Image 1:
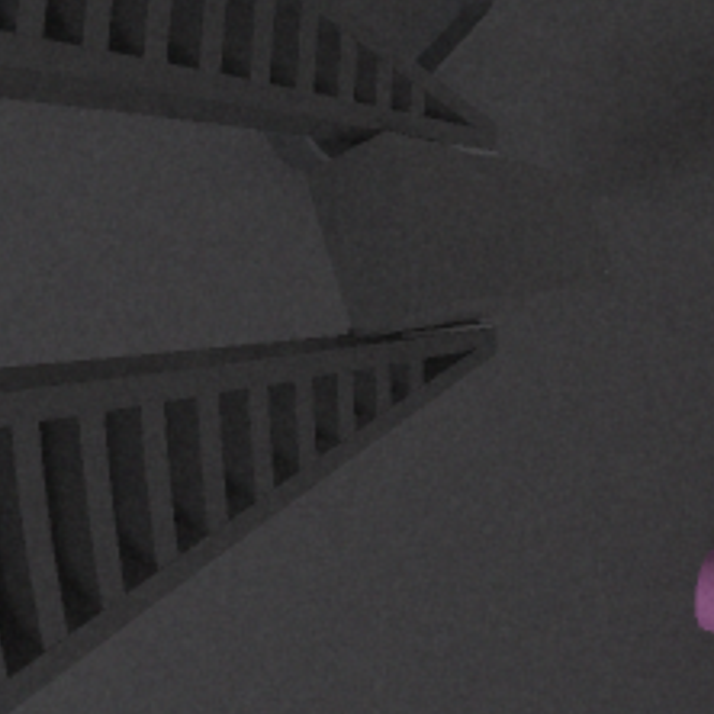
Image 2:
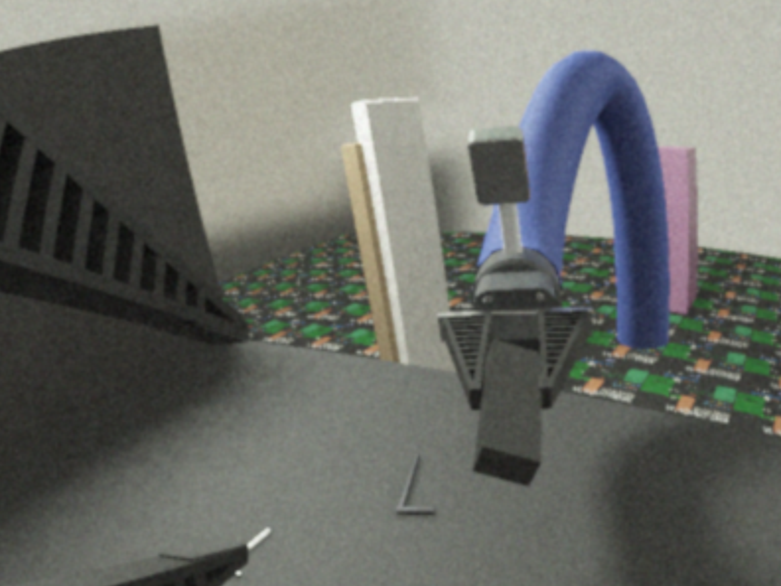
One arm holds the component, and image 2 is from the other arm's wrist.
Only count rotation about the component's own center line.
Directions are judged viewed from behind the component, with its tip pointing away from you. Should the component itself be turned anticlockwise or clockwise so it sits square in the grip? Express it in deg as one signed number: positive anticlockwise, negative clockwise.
-21.0
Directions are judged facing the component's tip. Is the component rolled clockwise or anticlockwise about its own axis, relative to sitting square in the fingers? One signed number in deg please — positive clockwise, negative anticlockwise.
21.0
